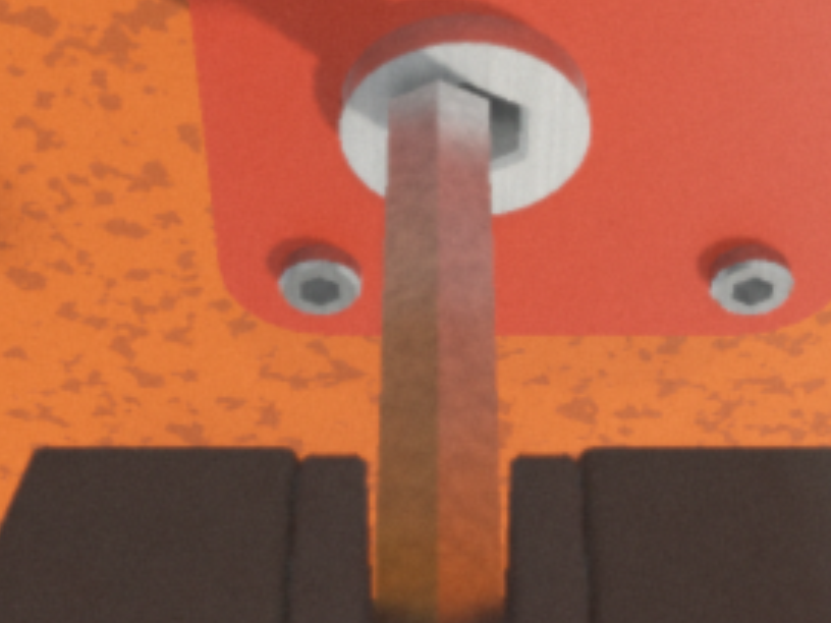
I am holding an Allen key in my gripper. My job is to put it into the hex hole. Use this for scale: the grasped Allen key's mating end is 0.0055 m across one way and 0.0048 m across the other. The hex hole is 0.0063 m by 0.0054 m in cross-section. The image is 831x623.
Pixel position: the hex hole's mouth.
(465, 133)

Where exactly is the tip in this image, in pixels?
(438, 115)

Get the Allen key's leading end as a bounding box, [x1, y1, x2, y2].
[388, 77, 488, 152]

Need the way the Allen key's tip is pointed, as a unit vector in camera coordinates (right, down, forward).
[0.00, -0.61, 0.79]

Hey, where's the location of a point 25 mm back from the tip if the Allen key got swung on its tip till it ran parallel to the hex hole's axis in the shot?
(438, 598)

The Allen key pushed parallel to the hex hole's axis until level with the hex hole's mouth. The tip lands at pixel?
(438, 113)

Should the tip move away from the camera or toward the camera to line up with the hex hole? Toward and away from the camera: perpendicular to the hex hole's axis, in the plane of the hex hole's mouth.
Away

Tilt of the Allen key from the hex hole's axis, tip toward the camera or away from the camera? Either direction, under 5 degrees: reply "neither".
neither

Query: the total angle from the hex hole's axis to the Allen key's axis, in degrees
0 degrees
